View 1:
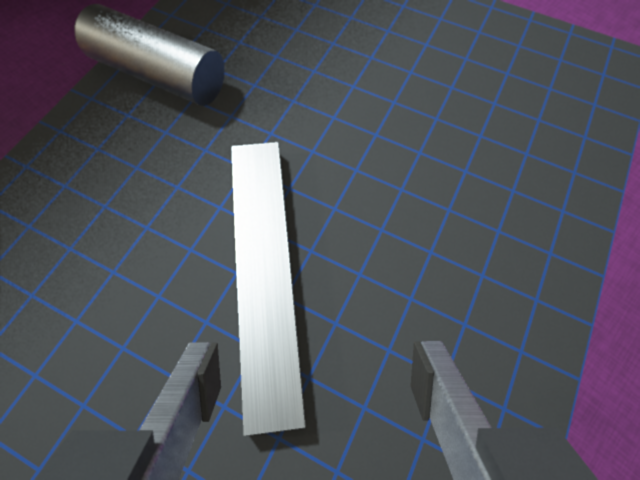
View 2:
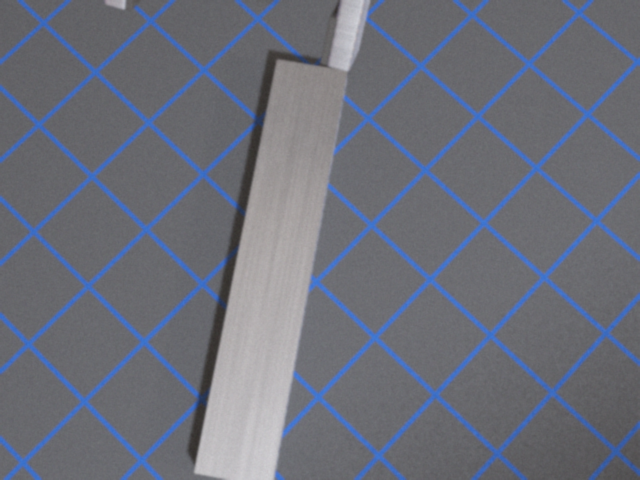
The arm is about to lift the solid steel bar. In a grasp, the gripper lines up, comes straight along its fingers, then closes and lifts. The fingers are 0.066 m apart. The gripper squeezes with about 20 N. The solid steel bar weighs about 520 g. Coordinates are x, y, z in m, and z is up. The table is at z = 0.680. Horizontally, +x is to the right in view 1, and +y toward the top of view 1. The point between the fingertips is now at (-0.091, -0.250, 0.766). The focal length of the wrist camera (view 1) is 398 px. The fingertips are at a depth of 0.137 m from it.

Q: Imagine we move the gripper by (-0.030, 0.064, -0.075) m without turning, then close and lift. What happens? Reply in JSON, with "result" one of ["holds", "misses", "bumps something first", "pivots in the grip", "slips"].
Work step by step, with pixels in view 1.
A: Open fingertips: (206, 264) and (320, 263)
Their height above the table: 0.011 m
Way in: clear.
The fingers overlap it by 0.010 m from their tips.
Width at the pads: 0.031 m
Once gripped, the pads press on it about 10° from head-on.
Weight: about 520 g
Center of mass: (264, 270)
The pads can hold that.
Answer: {"result": "holds"}

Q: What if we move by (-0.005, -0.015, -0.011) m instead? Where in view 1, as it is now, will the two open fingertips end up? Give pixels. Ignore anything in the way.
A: (209, 412) and (395, 411)

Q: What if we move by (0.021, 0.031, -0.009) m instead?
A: (285, 284) and (451, 284)
